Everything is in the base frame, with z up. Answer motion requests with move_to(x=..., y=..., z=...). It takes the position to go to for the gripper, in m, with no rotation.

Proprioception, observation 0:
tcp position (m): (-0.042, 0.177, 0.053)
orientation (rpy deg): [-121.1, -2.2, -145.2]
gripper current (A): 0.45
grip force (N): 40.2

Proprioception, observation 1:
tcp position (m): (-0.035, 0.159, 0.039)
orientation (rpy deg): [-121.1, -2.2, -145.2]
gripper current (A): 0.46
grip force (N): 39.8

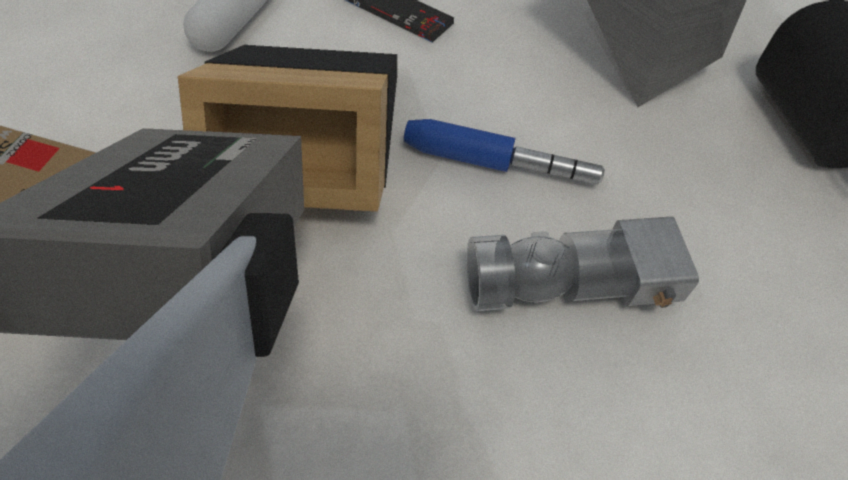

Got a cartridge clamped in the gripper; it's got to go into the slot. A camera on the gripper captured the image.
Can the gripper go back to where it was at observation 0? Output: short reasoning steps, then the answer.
Now at (-0.035, 0.159, 0.039)
Move by (-0.007, 0.018, 0.014)
x: -0.035 - 0.007 = -0.042
y: 0.159 + 0.018 = 0.177
z: 0.039 + 0.014 = 0.053
=> move_to(x=-0.042, y=0.177, z=0.053)
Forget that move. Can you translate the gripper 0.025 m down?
move_to(x=-0.035, y=0.159, z=0.014)
